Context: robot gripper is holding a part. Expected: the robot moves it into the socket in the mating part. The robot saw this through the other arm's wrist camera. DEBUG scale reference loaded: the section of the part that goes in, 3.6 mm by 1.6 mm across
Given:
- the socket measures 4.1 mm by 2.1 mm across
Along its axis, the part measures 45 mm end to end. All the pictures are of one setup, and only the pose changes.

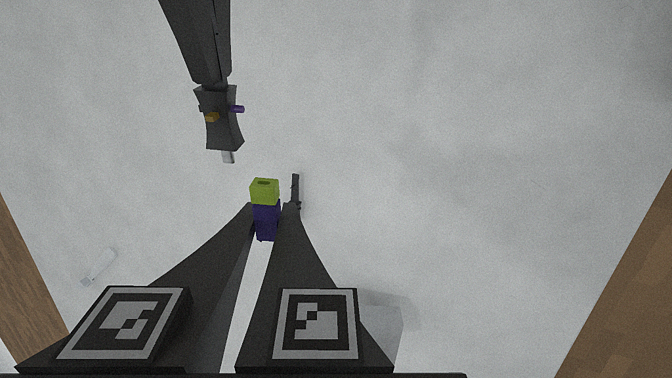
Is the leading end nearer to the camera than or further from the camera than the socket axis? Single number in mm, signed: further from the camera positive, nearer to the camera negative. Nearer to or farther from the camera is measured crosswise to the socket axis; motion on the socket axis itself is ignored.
-0.1
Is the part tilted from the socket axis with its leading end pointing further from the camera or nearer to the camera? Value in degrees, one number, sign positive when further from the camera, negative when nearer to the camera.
0
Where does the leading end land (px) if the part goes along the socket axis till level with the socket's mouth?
[233, 186]

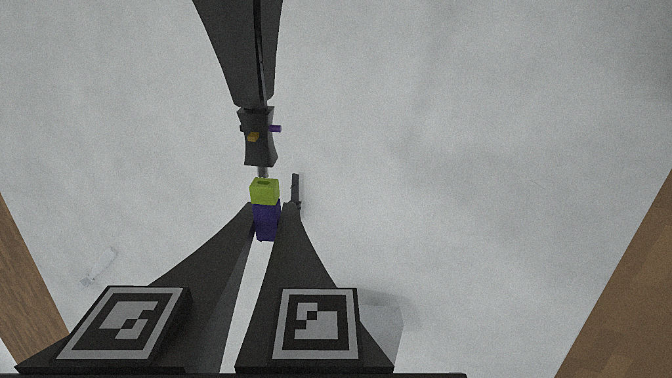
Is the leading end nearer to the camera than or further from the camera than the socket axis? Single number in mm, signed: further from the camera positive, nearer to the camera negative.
-0.1
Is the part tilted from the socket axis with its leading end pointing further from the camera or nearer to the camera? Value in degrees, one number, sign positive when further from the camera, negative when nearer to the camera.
0
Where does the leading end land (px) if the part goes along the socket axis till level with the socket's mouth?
[263, 182]

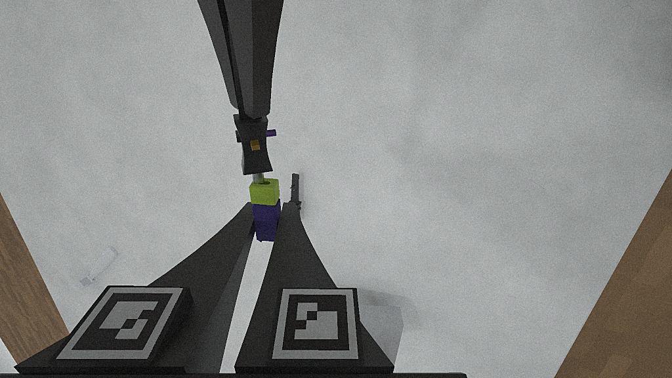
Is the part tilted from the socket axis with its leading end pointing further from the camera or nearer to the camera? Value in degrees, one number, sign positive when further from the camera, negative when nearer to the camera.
2
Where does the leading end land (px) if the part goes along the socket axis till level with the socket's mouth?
[258, 182]

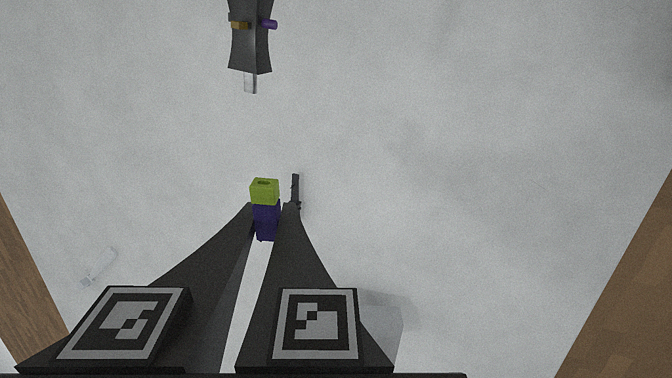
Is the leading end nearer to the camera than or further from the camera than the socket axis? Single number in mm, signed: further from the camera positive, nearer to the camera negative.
-2.0
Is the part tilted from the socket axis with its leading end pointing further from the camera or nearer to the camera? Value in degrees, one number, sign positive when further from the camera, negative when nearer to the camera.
-2
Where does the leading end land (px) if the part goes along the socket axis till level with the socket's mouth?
[261, 186]

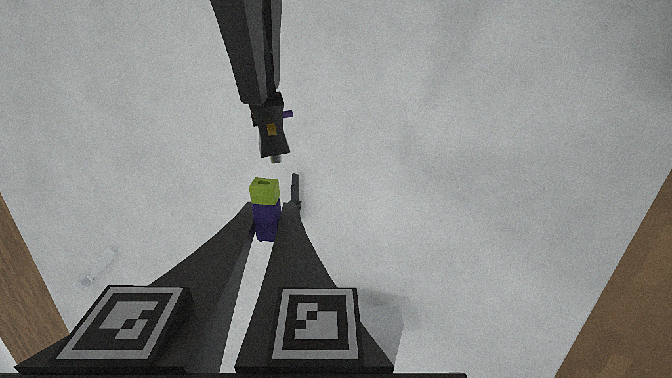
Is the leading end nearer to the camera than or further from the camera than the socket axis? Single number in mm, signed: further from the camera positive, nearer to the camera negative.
1.5
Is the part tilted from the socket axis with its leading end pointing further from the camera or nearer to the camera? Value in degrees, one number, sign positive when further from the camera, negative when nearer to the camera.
13
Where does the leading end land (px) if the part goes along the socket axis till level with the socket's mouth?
[278, 178]
